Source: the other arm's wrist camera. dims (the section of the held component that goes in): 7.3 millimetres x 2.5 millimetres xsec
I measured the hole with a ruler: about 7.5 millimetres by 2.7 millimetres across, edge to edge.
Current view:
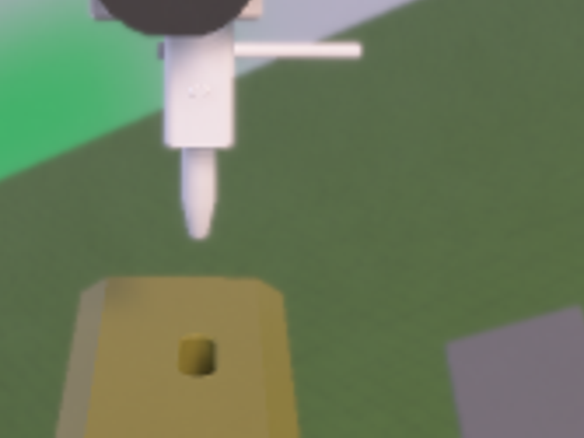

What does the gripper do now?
It's lined up and straight, so push it straight in.
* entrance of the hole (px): [197, 354]
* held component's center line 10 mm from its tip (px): [199, 101]
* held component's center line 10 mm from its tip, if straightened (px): [199, 101]
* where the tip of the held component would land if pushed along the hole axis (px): [197, 354]
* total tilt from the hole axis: 0°
